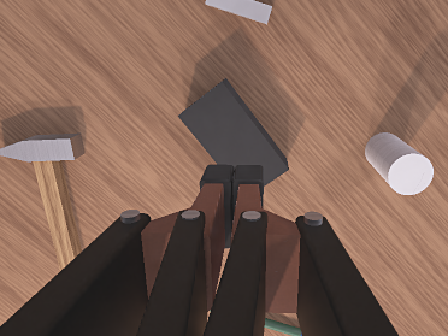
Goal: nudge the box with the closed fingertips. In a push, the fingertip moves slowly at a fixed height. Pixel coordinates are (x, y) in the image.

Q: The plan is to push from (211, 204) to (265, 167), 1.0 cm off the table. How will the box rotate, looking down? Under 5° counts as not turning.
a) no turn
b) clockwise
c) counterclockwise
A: c
